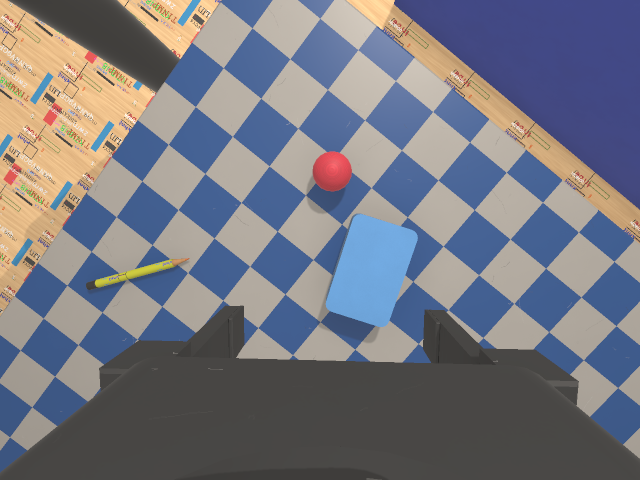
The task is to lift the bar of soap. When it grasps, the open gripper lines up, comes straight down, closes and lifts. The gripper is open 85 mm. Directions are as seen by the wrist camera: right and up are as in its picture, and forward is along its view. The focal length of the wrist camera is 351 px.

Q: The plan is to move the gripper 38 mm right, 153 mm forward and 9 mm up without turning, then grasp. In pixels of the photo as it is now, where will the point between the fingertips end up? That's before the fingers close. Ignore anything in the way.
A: (368, 275)

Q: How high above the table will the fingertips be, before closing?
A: 5 mm

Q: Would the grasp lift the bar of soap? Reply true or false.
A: true
